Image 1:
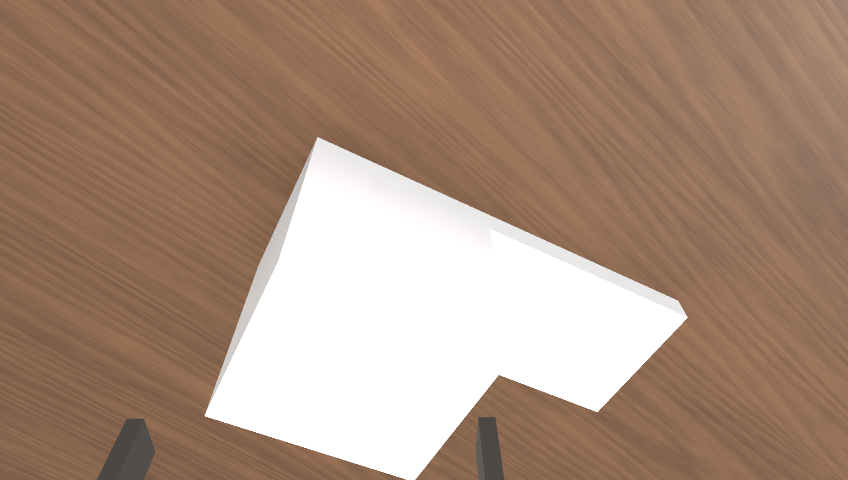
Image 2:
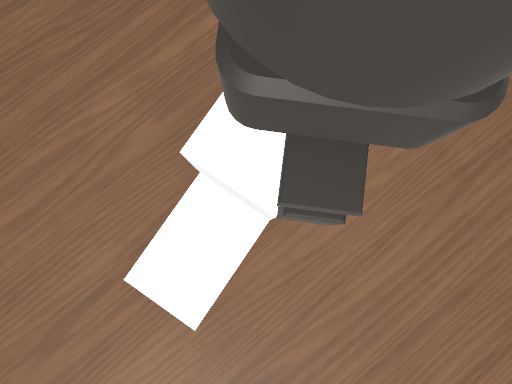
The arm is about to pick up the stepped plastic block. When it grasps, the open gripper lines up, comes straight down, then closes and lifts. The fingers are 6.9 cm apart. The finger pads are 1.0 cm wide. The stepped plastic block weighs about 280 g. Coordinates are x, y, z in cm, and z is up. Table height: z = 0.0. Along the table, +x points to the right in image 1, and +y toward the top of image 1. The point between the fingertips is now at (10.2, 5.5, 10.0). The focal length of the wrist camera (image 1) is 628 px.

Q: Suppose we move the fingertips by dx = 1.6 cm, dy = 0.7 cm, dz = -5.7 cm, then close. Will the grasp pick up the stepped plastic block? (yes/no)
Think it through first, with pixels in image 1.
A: Open fingertips: (271, 254) and (514, 254)
Their height above the table: 4.3 cm
Way in: a finger hits the stepped plastic block at (244, 332).
Answer: no

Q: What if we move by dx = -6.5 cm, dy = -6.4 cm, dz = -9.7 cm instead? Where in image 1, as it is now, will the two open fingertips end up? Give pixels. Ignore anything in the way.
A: (110, 347) and (285, 347)

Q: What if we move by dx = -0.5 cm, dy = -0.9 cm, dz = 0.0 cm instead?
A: (137, 460) and (451, 458)

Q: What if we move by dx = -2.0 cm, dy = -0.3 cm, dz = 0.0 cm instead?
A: (62, 442) and (384, 441)

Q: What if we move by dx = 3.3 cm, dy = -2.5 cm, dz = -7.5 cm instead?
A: (346, 303) and (551, 303)
